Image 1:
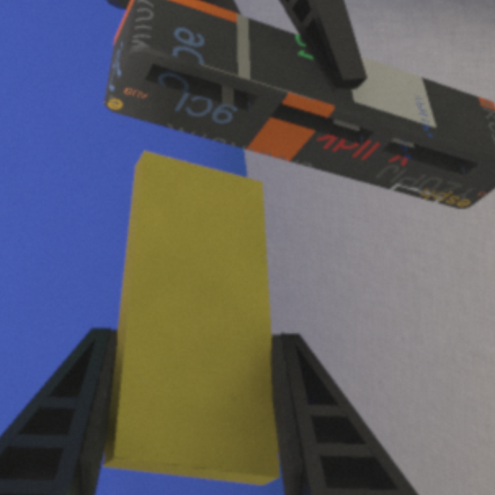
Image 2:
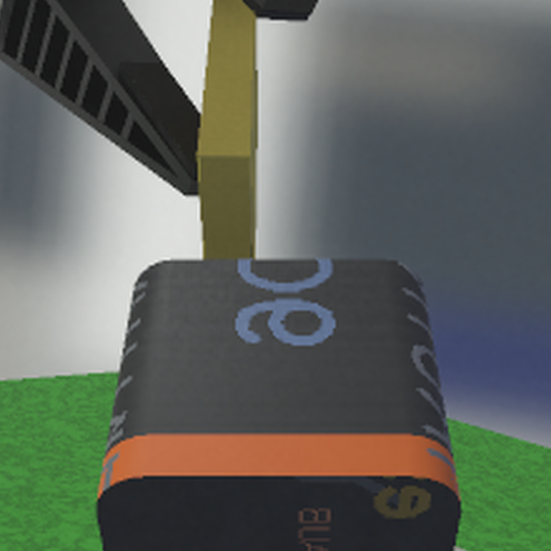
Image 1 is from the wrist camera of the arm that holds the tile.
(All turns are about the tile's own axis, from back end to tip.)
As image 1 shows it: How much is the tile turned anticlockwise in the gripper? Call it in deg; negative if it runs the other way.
-21

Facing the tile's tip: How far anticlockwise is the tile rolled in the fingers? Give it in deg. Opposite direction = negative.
+21

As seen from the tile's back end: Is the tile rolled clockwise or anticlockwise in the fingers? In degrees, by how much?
21° clockwise

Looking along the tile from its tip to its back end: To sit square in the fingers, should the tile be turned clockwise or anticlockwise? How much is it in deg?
21° clockwise
